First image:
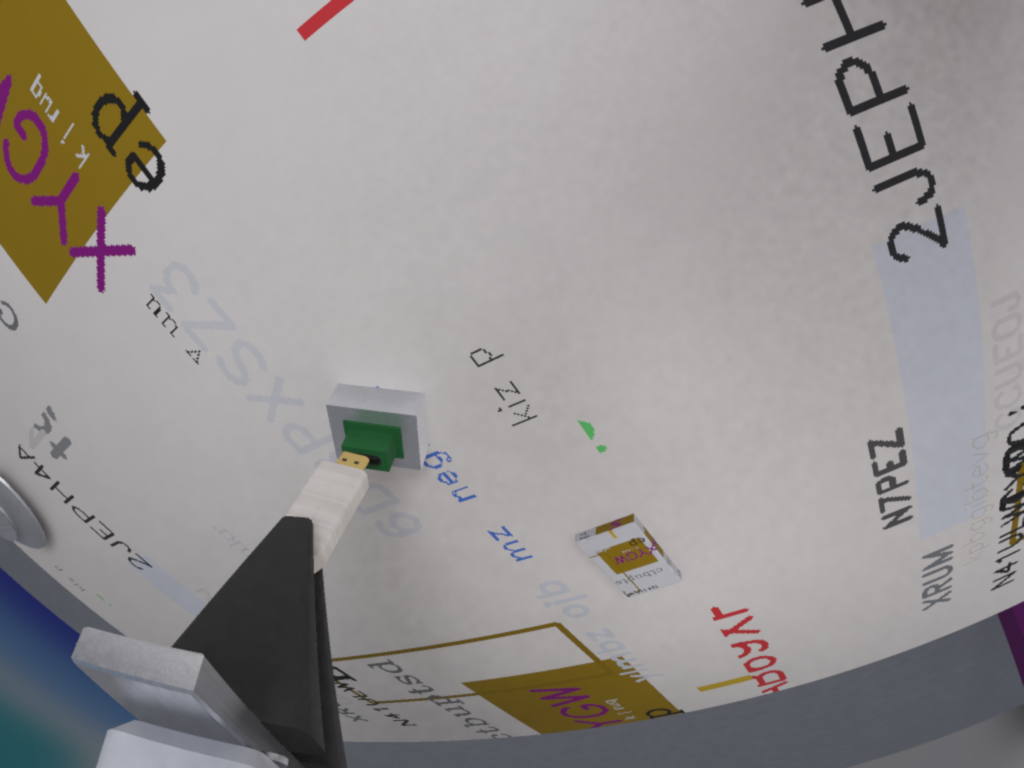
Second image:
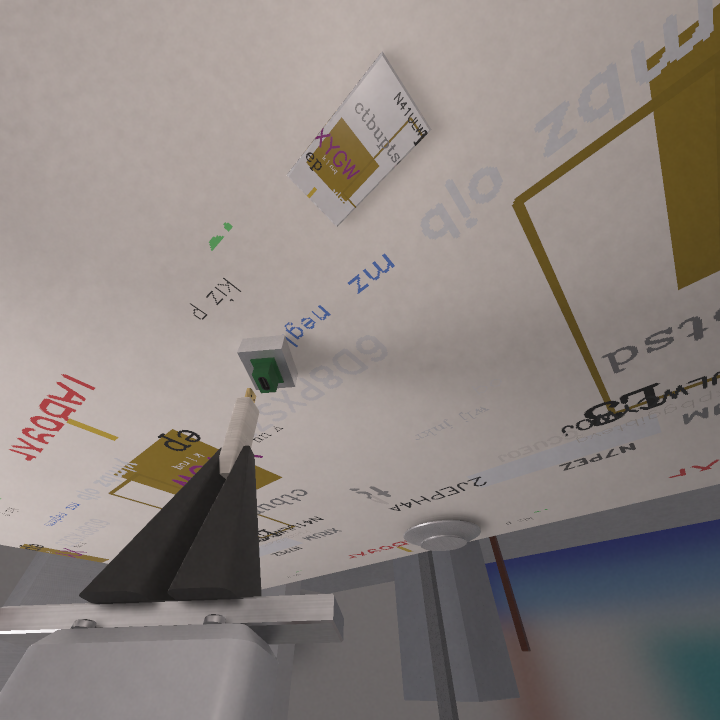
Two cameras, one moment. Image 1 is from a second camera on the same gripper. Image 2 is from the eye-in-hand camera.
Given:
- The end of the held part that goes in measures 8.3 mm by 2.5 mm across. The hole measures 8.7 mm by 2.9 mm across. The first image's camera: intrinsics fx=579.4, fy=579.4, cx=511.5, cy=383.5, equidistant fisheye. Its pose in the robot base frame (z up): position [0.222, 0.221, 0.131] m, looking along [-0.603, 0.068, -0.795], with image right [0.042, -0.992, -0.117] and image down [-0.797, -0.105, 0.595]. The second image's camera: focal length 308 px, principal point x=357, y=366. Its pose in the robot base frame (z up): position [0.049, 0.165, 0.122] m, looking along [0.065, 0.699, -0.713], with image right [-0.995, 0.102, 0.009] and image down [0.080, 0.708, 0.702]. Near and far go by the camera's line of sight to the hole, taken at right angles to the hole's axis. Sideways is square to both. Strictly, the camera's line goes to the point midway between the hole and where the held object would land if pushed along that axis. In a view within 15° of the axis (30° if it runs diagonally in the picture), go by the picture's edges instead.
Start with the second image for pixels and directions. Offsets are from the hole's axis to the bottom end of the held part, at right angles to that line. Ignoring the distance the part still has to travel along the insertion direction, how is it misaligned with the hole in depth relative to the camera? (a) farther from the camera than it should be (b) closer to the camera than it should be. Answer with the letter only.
a
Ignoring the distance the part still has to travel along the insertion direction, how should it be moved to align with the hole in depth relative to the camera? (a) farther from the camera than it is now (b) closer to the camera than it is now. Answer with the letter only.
b
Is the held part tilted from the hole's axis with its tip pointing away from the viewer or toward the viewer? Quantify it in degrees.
6 deg toward
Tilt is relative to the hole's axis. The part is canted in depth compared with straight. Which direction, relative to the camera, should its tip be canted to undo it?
Away from the camera
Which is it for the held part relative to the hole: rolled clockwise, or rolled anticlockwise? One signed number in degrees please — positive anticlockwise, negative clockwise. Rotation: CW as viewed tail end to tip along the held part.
0
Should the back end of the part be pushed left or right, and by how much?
Left, 2°
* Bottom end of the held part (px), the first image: x=356, y=456
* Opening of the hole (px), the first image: x=365, y=459
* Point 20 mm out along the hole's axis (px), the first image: x=343, y=510
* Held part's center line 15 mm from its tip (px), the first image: x=332, y=494
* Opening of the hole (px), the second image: x=264, y=383
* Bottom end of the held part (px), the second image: x=251, y=392
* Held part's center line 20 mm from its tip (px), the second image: x=241, y=429
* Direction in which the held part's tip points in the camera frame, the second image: [0.00, -0.78, 0.63]
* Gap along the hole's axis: 0.47 cm
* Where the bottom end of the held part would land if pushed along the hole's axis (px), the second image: x=253, y=385
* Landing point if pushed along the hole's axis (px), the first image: x=361, y=445
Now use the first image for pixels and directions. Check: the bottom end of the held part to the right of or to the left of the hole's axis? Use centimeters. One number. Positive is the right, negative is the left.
-0.26
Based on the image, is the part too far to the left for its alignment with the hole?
Yes
